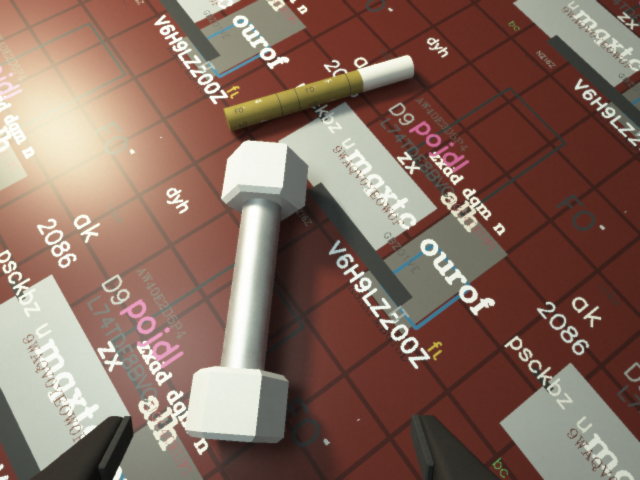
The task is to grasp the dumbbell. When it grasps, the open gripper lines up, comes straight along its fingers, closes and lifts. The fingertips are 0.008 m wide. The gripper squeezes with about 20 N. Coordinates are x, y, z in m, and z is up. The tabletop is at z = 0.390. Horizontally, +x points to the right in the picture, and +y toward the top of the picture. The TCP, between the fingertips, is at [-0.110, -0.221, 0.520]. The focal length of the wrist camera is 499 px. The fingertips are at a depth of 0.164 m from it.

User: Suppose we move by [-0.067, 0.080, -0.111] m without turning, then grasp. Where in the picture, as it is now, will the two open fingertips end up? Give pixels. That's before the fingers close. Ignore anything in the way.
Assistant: [96, 281] and [252, 282]

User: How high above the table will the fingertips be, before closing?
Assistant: 0.019 m

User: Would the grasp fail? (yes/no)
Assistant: yes

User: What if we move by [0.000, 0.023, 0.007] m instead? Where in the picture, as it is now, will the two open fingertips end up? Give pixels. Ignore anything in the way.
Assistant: [135, 351] and [410, 351]

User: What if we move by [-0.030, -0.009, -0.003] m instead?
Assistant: [39, 454] and [320, 452]
